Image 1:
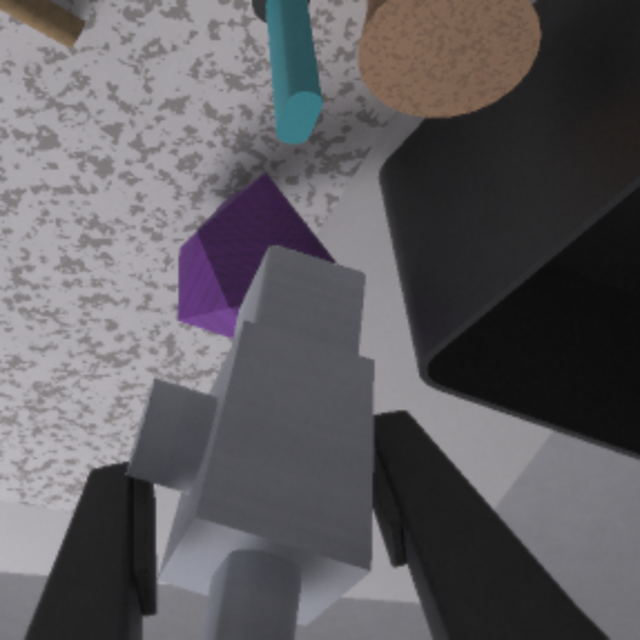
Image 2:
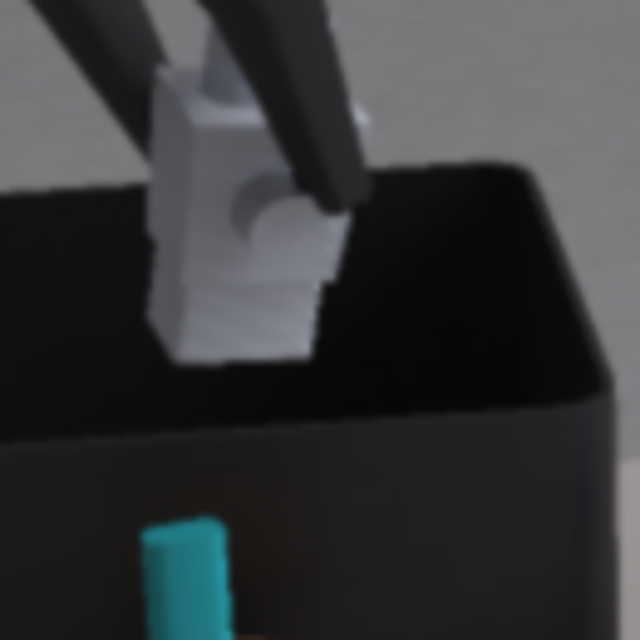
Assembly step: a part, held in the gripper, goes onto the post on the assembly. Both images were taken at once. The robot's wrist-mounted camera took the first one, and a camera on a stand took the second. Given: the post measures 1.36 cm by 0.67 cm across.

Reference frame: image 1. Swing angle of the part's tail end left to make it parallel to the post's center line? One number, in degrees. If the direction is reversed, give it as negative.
-12
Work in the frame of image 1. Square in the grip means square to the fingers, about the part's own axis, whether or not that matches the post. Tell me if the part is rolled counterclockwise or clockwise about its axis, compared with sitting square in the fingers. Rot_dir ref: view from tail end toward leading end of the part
clockwise
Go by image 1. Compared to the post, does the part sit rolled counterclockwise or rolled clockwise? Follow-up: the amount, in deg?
counterclockwise, 2°
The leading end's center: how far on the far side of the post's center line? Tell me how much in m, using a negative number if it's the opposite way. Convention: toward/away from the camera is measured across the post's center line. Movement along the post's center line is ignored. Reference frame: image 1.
0.0097
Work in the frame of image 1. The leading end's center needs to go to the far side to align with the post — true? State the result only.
no
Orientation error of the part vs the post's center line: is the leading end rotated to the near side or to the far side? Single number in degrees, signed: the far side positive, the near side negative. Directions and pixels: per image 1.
-4
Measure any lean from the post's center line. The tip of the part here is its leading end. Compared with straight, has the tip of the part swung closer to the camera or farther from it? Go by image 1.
closer
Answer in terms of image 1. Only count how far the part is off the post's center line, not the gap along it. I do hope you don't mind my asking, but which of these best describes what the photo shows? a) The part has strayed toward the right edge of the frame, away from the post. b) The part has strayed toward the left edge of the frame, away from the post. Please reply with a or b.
b
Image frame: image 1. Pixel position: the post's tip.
(299, 118)
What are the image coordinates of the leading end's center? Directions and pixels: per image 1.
(299, 293)
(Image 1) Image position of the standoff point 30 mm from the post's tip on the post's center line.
(313, 240)
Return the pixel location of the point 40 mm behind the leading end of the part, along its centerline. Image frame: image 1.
(259, 550)
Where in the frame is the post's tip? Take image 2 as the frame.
(182, 531)
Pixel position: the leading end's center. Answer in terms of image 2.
(227, 336)
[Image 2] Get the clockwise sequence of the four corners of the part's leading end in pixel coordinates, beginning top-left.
(146, 314), (279, 309), (310, 357), (174, 363)
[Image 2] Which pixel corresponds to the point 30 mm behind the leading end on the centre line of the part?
(251, 170)
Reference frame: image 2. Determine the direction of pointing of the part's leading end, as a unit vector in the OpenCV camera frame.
[-0.14, 0.88, 0.46]
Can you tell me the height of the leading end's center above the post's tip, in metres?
0.0327 m
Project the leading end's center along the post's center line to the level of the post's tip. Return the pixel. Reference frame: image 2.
(240, 519)
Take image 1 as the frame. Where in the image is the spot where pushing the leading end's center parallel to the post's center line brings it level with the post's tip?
(286, 156)
